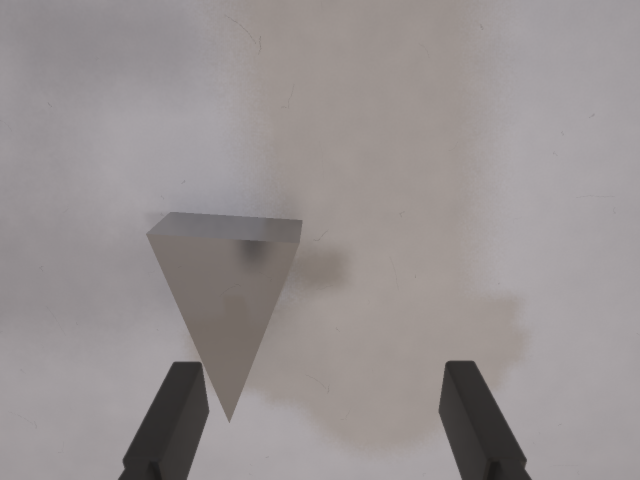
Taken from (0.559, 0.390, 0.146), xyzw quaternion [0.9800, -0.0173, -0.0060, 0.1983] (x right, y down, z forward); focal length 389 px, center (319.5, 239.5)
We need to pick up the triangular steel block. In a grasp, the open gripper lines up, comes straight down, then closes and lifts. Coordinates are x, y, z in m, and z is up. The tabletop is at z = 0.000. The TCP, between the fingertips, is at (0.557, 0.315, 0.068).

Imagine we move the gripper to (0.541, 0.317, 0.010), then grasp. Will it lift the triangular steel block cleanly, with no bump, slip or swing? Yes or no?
No
